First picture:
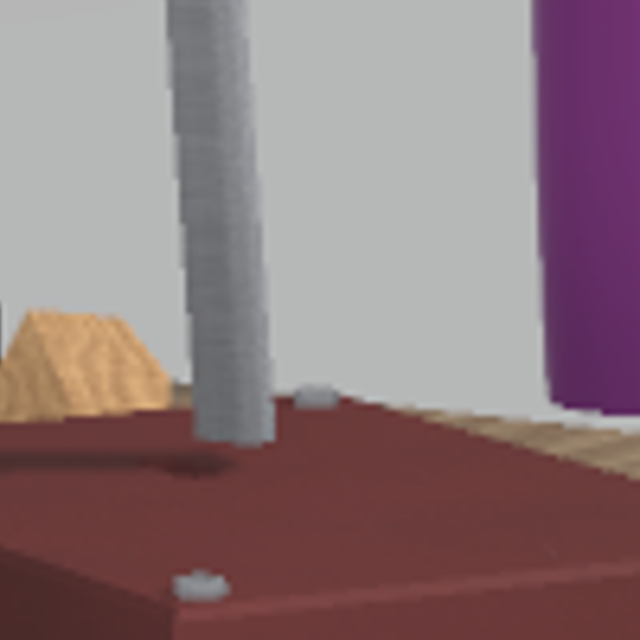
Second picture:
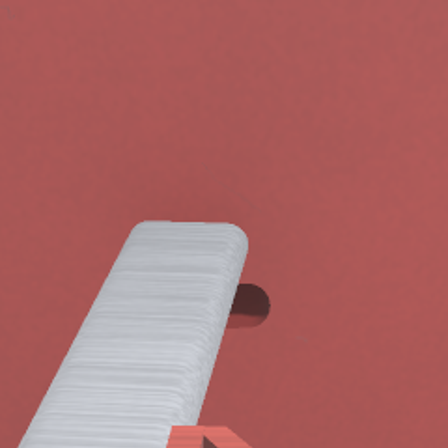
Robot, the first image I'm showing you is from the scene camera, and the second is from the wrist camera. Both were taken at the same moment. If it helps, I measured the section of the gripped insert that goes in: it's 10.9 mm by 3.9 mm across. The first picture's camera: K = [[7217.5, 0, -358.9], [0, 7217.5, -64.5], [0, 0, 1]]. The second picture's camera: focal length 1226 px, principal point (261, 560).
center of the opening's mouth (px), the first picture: (177, 467)
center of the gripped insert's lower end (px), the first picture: (235, 438)
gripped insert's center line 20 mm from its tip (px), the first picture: (220, 217)
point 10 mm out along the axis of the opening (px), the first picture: (177, 357)
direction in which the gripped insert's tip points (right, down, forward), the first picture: [0.07, 1.00, 0.03]
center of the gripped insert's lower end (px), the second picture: (188, 243)
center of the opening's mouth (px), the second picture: (209, 306)
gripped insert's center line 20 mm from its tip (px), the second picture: (150, 337)
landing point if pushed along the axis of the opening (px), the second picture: (189, 236)
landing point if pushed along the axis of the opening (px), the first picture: (235, 458)

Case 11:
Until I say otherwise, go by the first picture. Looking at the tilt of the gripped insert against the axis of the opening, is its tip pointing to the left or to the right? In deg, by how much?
right, 4 deg

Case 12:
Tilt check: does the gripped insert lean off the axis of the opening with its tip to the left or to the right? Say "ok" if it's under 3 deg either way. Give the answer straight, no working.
right

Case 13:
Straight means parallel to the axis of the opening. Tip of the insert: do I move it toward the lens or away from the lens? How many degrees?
Away from the lens, 4°

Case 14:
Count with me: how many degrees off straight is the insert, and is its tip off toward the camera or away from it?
4 degrees, toward the camera.

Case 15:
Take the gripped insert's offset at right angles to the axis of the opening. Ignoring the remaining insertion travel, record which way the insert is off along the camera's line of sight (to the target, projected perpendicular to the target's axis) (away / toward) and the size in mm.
Away, 4.7 mm

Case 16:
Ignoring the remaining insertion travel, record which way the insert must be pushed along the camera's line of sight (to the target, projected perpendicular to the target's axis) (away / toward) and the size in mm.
Toward, 4.7 mm

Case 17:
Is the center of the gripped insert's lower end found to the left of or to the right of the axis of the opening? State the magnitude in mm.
right, 5.2 mm

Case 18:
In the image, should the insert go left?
Yes

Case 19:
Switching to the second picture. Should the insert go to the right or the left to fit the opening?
It should go to the right.
